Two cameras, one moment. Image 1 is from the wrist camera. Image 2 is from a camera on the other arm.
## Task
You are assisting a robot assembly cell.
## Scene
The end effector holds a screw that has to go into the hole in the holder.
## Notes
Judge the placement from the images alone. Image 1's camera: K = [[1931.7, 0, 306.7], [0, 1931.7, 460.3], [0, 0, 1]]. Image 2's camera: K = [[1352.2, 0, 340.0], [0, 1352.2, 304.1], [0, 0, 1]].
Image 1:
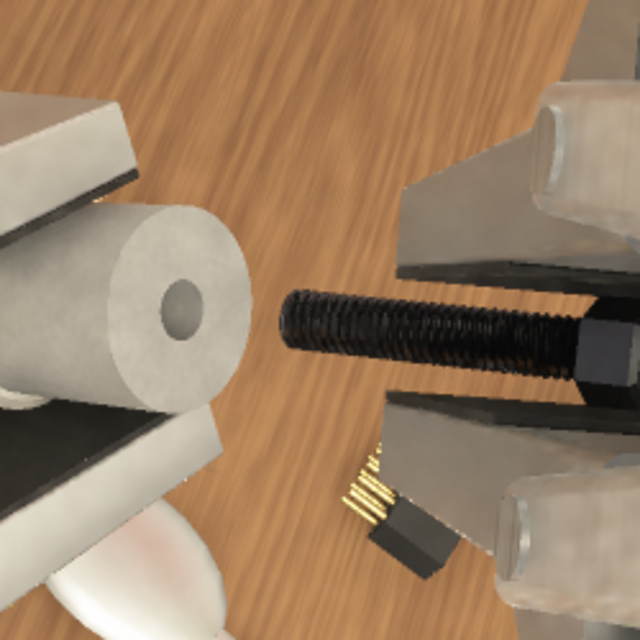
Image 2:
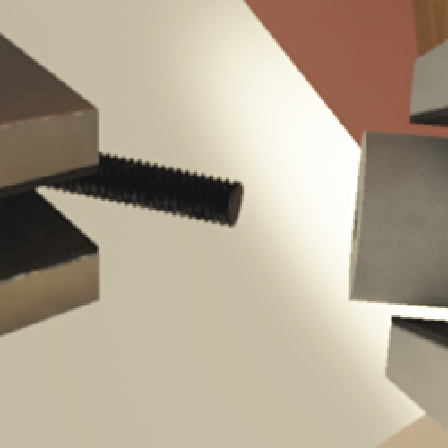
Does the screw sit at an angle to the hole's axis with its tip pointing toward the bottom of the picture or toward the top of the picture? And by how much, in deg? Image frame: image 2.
7° down

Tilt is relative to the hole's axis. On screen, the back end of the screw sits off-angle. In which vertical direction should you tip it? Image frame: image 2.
Down

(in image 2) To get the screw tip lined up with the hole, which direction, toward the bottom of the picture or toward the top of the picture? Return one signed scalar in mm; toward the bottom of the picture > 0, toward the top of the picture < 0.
0

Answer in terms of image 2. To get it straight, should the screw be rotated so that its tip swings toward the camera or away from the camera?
Away from the camera

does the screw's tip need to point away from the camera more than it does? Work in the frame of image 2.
yes
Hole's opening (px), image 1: [182, 310]
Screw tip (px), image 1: [293, 318]
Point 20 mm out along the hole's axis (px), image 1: [368, 325]
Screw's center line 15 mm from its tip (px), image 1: [463, 337]
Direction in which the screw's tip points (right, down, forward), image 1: [-0.87, -0.13, 0.47]
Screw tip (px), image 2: [237, 204]
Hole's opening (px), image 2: [356, 215]
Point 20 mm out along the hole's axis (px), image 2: [161, 197]
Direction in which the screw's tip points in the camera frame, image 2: [0.97, 0.21, -0.12]
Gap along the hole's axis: 12 mm
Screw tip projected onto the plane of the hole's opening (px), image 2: [356, 215]
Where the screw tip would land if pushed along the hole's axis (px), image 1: [182, 309]
